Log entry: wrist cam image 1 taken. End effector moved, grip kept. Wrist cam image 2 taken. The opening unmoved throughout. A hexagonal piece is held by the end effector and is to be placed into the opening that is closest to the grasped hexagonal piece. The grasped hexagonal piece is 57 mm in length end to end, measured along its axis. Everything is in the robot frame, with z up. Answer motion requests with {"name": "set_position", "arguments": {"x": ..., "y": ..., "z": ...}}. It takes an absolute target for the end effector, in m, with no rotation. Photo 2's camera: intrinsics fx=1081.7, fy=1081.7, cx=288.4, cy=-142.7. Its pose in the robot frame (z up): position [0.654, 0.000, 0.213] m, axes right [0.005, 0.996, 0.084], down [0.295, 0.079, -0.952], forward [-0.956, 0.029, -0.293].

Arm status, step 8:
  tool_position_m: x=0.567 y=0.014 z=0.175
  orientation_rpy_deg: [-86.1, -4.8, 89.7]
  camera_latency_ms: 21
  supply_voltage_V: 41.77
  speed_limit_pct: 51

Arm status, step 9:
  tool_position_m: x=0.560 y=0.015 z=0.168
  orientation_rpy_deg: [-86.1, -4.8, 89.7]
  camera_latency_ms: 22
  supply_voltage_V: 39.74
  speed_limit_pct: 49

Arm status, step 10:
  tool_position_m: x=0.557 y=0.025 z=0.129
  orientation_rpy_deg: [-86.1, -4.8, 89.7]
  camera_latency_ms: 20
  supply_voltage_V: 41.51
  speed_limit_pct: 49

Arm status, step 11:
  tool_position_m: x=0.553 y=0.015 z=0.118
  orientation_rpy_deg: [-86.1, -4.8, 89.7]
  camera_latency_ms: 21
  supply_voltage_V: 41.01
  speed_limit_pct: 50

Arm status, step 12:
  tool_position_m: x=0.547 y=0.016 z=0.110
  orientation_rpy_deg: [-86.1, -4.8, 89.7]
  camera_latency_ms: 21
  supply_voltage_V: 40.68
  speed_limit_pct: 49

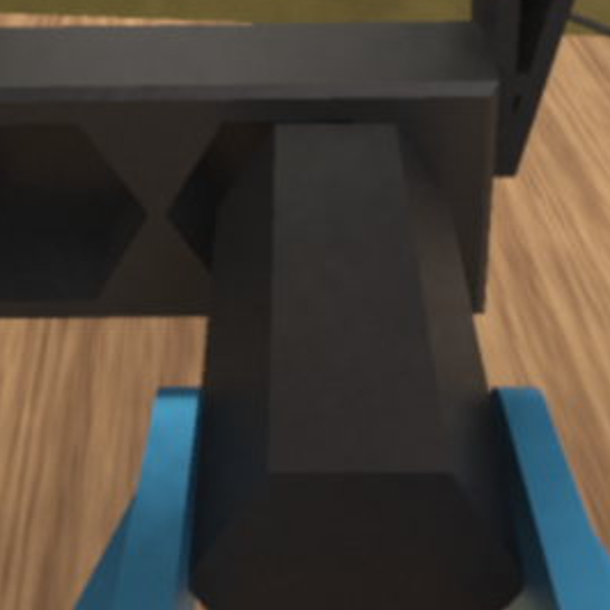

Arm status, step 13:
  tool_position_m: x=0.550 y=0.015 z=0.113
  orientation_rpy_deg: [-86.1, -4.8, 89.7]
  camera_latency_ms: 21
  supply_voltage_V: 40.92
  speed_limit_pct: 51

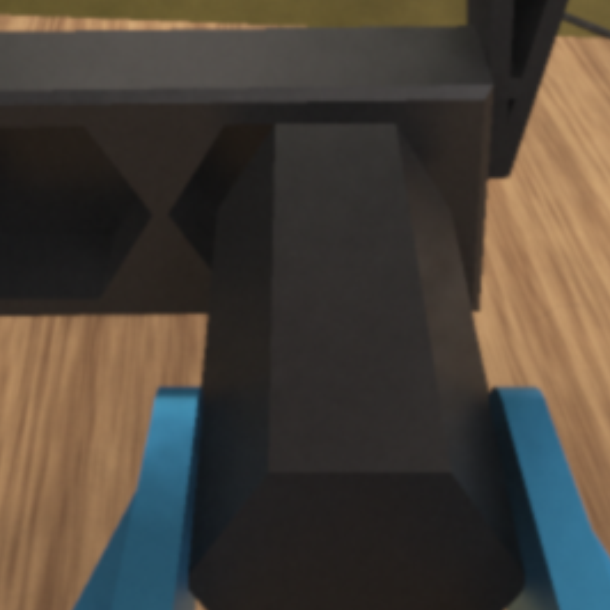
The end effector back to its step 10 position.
{"name": "set_position", "arguments": {"x": 0.557, "y": 0.025, "z": 0.129}}

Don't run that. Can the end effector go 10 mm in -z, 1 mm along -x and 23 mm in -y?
{"name": "set_position", "arguments": {"x": 0.549, "y": -0.008, "z": 0.103}}
